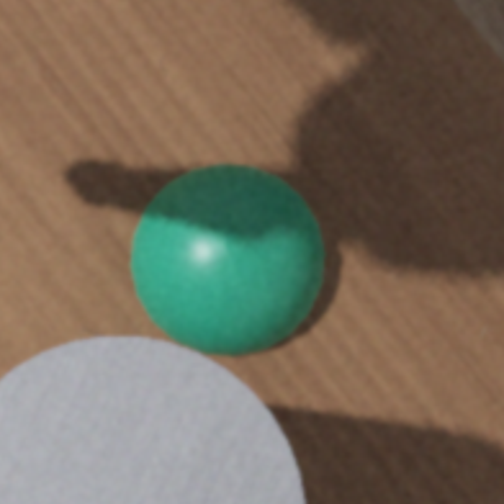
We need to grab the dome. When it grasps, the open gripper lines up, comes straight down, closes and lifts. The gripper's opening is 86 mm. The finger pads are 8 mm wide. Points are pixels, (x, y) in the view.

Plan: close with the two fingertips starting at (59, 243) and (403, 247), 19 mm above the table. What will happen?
It slips out of the fingers as they lift.
